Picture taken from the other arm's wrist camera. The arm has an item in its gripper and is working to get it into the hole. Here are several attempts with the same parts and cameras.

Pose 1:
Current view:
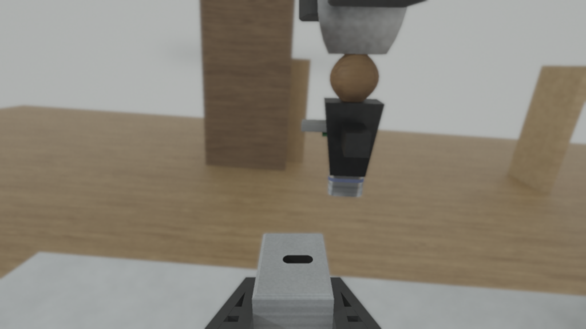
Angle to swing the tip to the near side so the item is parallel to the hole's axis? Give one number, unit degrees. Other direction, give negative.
0
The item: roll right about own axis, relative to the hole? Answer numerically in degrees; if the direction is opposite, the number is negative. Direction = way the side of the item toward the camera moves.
-5
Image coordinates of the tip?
(344, 193)
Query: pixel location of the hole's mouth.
(297, 259)
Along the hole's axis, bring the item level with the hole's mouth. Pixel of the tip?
(339, 275)

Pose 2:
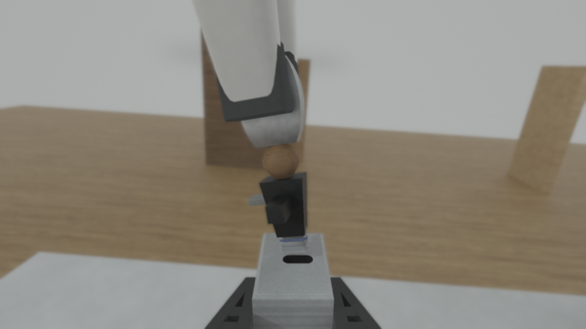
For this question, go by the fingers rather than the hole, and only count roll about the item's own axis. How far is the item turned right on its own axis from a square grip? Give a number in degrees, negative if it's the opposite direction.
0
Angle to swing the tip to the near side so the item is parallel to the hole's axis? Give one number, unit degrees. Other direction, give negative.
-11
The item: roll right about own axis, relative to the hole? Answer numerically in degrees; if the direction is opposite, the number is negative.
-10
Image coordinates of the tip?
(295, 251)
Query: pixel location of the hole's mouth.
(297, 259)
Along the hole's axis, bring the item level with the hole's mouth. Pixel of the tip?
(295, 256)

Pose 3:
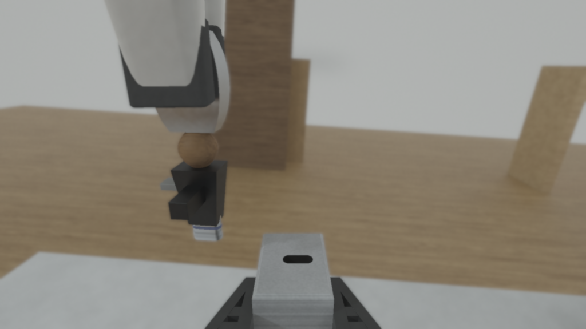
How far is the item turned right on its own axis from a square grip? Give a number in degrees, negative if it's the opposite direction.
-10
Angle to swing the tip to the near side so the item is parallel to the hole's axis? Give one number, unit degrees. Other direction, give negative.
0
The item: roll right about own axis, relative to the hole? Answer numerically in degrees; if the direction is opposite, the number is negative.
-6
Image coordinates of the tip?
(208, 237)
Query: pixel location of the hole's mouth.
(297, 259)
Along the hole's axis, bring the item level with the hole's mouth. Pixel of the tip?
(210, 255)

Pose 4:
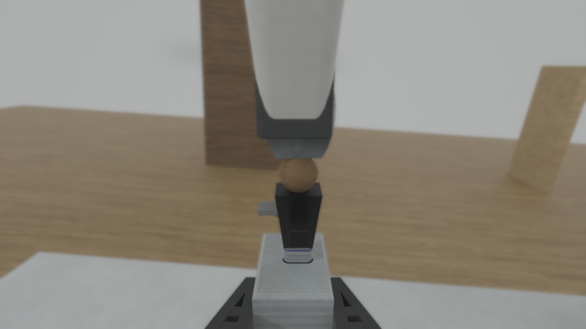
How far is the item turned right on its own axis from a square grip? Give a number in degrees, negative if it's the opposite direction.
0
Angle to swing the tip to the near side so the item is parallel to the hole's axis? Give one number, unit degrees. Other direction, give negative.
0
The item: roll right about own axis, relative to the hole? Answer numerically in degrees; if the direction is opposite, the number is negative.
0
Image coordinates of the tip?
(297, 258)
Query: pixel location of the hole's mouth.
(297, 259)
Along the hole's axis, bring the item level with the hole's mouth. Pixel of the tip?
(297, 259)

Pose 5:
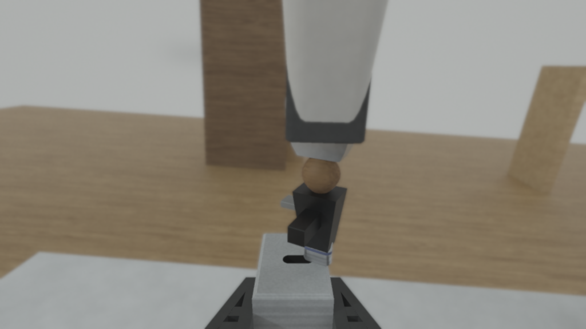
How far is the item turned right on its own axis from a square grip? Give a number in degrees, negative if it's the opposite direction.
-28
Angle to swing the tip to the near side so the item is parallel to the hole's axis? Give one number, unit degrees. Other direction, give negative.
0
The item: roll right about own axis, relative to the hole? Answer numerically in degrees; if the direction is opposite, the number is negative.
-28
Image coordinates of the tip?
(317, 259)
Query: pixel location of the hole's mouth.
(297, 259)
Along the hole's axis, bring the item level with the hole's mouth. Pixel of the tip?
(317, 260)

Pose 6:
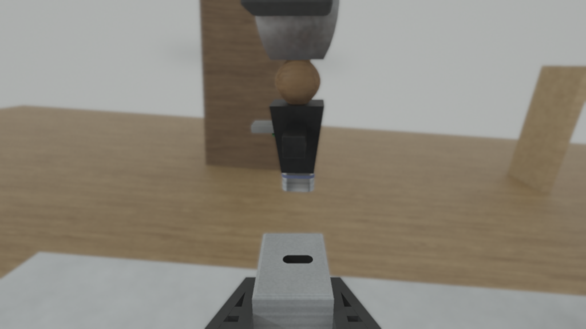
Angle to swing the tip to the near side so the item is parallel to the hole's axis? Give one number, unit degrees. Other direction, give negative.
2
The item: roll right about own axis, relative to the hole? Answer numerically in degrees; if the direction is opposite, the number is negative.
-4
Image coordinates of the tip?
(298, 188)
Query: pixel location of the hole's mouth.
(297, 259)
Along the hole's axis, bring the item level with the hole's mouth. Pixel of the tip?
(297, 262)

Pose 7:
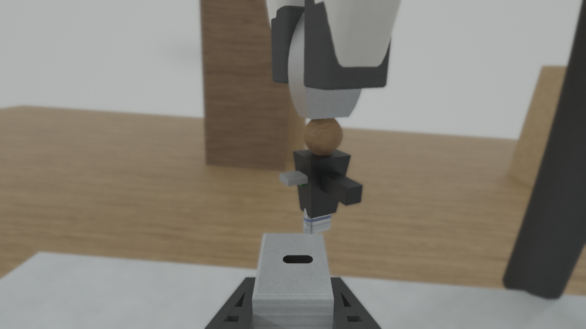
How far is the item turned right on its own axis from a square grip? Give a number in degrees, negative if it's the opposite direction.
3
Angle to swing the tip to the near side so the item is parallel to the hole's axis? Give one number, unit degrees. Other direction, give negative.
-2
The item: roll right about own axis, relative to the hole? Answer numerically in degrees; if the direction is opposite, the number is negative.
28
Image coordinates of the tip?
(316, 229)
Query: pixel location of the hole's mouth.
(297, 259)
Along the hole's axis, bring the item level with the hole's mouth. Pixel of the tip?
(315, 258)
